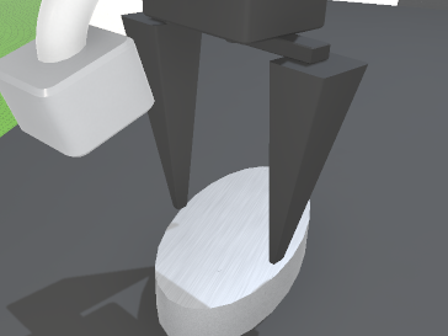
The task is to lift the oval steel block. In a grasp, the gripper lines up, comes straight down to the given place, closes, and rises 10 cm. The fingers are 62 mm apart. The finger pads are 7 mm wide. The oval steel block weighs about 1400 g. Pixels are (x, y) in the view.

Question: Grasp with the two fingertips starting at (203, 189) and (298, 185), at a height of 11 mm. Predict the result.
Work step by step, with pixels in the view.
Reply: Way in: clear.
The fingers overlap it by 11 mm from their tips.
They meet a corner or a slope.
That's too steep for friction to hold.
Answer: It slips out of the fingers as they lift.
